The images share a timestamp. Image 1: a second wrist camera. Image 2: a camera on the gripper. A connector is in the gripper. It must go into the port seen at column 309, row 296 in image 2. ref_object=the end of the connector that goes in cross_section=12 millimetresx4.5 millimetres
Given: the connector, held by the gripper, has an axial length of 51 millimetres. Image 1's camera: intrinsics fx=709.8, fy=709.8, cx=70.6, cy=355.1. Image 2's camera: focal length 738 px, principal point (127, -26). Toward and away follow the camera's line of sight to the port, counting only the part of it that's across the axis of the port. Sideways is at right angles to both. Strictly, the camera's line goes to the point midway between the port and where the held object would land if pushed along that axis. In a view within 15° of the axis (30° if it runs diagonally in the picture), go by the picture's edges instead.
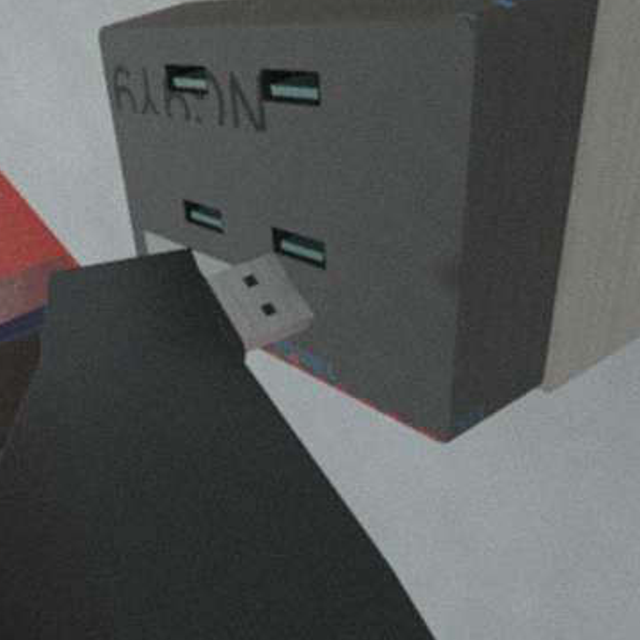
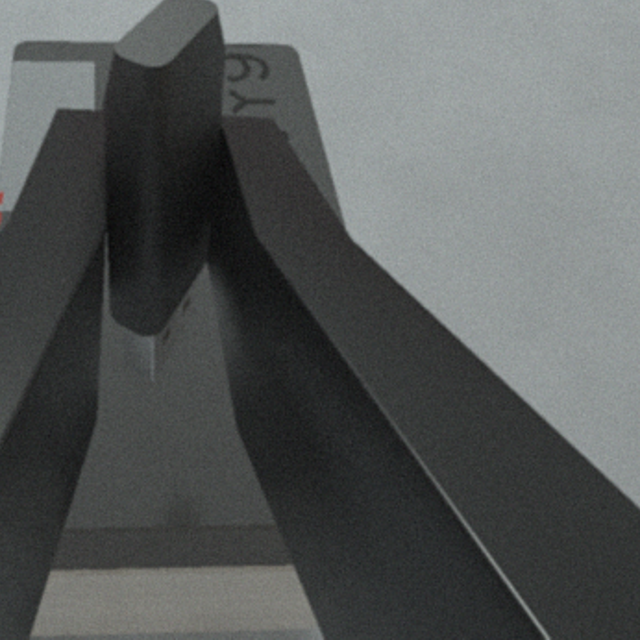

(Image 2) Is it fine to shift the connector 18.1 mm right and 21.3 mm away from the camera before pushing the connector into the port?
No. Swing the connector's back end 7.1 degrees right and 8.6 degrees toward the camera, pivoting on its tip. Turn it 34.0 degrees counterclockwise, as seen from its back end. Then make that move, and guide it straight in.
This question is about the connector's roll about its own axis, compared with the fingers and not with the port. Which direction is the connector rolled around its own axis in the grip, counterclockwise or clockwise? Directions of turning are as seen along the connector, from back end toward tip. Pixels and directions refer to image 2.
clockwise
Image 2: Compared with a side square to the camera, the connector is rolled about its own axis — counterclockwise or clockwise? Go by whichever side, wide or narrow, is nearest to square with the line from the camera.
clockwise
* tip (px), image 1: (290, 289)
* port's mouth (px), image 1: (289, 87)
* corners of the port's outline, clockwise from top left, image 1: (259, 68), (319, 71), (320, 107), (262, 101)
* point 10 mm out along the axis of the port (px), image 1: (236, 106)
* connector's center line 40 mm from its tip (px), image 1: (42, 387)
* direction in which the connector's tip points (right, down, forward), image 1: [0.92, -0.36, 0.13]
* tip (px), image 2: (161, 338)
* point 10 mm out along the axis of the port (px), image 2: (322, 265)
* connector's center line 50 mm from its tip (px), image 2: (168, 38)
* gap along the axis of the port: 12.2 mm
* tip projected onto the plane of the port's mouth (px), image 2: (154, 373)
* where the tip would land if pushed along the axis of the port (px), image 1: (350, 260)
